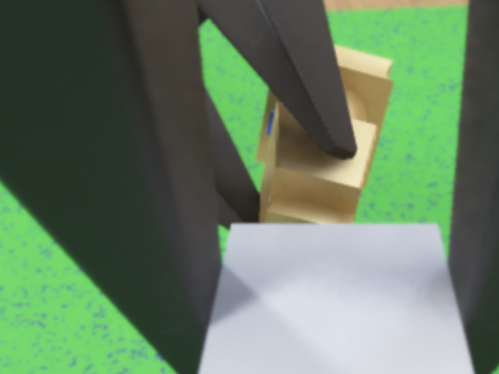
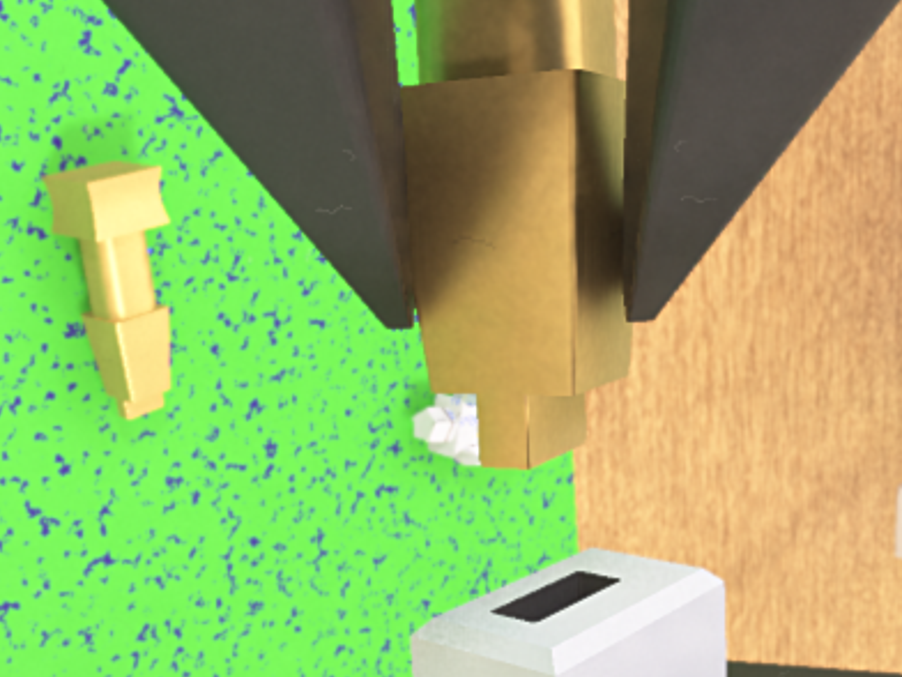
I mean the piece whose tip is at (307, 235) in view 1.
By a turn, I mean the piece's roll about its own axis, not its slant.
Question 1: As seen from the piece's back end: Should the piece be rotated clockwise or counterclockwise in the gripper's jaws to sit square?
Counterclockwise
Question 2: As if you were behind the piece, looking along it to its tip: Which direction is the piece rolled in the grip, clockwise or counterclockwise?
Clockwise
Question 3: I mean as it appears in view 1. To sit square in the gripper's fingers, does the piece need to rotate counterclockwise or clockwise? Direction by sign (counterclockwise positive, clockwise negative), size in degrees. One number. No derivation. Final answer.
-25
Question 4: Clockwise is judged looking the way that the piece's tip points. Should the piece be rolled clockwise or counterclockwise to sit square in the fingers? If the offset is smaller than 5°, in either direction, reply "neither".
Counterclockwise
